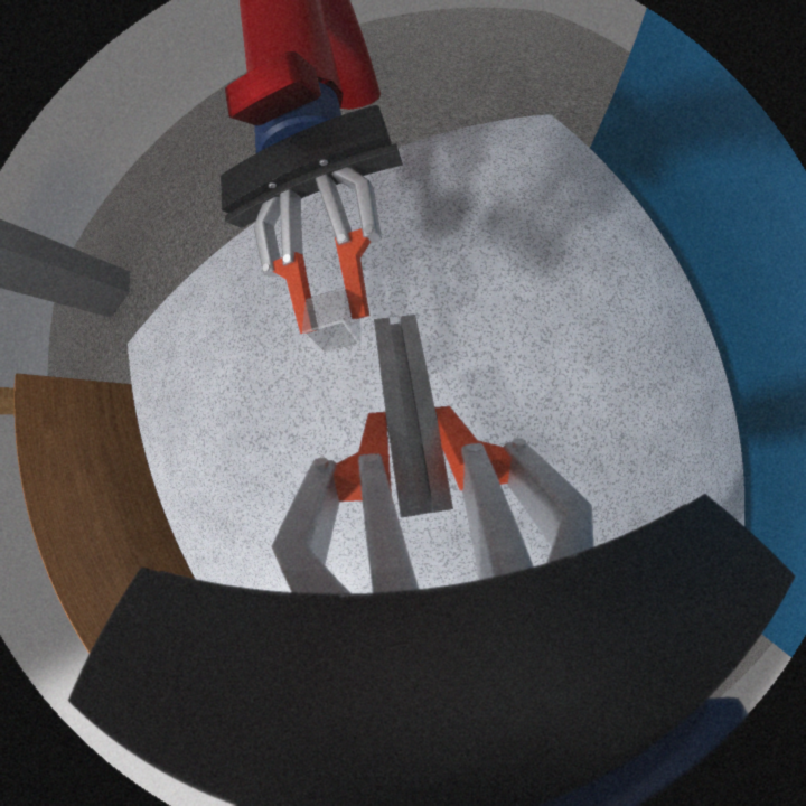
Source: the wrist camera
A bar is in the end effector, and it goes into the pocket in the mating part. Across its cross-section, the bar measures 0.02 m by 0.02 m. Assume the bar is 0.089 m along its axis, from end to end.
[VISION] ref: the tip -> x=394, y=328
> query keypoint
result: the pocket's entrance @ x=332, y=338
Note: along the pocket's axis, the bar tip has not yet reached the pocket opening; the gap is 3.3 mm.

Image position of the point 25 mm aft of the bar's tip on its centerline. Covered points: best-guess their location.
x=402, y=372
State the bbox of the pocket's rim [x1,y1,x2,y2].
[305, 322, 357, 352]
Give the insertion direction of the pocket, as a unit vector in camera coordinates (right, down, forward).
[-0.10, -0.93, 0.36]
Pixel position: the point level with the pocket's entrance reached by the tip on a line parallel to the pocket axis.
x=394, y=323
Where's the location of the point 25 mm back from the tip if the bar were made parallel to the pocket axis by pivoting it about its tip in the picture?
x=399, y=372
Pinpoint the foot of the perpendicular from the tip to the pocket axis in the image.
x=332, y=343
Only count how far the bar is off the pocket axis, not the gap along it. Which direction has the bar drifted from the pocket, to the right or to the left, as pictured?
It has drifted to the right.
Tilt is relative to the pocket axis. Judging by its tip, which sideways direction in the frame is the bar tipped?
Left
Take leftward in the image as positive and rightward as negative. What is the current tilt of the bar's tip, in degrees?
3°
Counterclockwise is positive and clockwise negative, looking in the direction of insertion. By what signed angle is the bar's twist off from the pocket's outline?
-15°
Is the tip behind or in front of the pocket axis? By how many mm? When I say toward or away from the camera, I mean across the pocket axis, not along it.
11 mm in front
